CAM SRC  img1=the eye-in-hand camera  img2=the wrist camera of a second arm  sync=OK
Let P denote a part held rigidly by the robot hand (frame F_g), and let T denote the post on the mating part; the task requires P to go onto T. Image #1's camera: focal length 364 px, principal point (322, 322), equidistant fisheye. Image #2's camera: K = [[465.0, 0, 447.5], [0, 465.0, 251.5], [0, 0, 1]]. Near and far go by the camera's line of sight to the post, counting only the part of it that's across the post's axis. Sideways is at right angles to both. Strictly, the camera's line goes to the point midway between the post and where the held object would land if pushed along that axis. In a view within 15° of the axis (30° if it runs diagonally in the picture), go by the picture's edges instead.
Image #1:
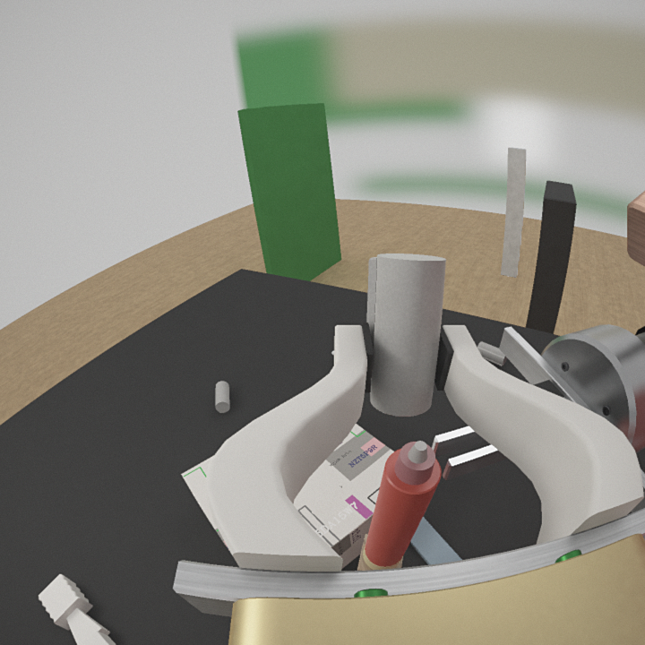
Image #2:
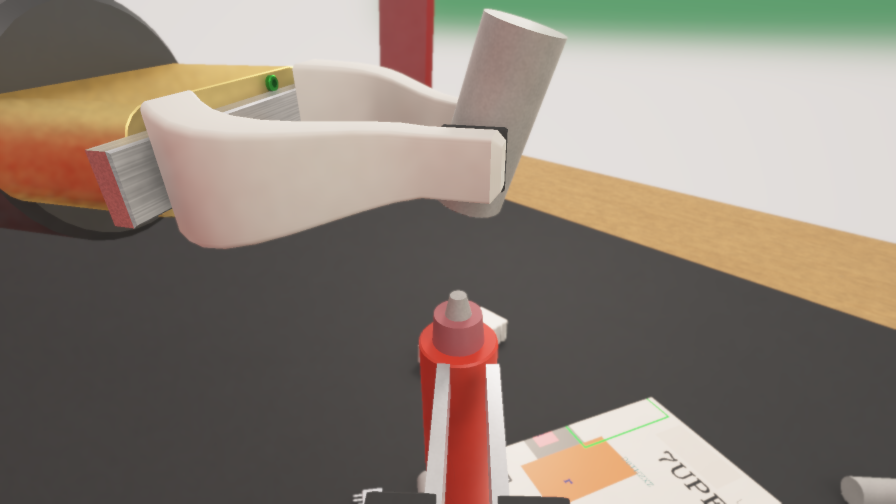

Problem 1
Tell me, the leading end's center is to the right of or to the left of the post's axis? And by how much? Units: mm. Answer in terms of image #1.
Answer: 10 mm left
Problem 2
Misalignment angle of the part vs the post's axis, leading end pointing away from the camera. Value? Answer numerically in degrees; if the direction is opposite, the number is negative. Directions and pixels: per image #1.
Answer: -16
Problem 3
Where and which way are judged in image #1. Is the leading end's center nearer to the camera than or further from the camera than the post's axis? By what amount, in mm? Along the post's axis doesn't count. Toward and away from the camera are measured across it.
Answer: 4 mm nearer
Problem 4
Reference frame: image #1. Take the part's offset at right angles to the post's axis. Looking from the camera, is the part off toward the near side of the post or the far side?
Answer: Near side
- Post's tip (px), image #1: (420, 445)
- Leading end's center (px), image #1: (400, 401)
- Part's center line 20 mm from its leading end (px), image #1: (406, 341)
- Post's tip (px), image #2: (458, 295)
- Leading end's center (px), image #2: (466, 198)
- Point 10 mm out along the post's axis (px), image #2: (458, 264)
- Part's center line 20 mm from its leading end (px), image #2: (489, 129)
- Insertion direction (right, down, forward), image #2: [0.01, 0.87, 0.49]
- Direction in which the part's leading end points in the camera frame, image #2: [-0.27, 0.80, 0.54]
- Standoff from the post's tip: 24 mm
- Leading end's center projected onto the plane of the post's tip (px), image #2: (465, 274)
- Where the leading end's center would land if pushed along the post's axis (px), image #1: (390, 448)
